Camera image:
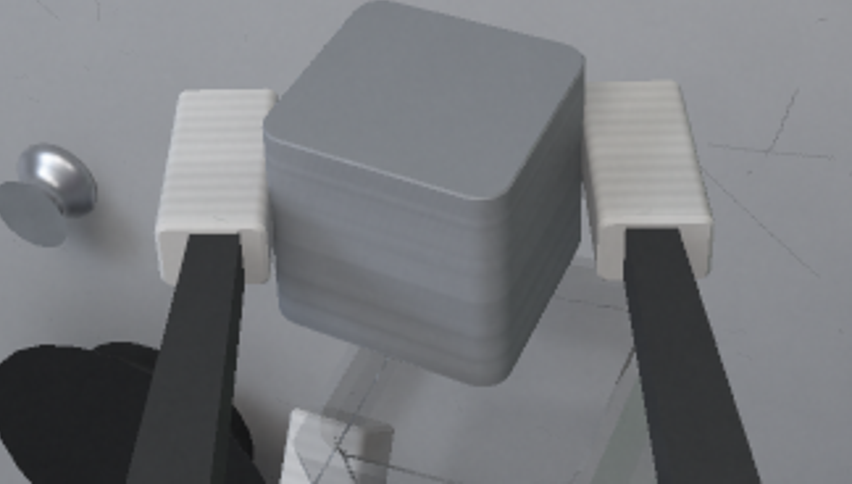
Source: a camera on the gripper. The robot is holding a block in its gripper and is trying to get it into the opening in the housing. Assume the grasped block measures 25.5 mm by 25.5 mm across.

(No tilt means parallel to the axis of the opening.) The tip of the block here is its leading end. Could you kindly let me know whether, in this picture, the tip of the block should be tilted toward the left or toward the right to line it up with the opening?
The tip should be tilted toward the right.

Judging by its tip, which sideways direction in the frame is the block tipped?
Left

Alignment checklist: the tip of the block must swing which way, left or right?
right

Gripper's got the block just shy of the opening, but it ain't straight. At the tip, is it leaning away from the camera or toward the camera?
Away

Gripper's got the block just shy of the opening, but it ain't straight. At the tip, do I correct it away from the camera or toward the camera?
Toward

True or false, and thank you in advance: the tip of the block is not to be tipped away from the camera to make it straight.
True

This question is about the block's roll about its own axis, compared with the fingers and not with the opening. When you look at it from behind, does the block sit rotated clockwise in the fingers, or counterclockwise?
clockwise

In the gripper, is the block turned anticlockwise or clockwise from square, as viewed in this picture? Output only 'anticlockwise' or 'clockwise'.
clockwise

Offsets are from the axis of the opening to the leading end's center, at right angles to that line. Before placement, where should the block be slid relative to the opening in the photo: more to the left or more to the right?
It should be slid more to the right.

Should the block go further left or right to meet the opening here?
right

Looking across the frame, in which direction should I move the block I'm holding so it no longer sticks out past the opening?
To the right.

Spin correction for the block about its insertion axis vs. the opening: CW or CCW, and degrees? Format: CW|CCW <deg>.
CW 2

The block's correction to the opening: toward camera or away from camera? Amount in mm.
Toward camera, 3.0 mm.

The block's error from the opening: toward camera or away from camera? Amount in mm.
Away from camera, 3.0 mm.

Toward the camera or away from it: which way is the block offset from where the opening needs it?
Away
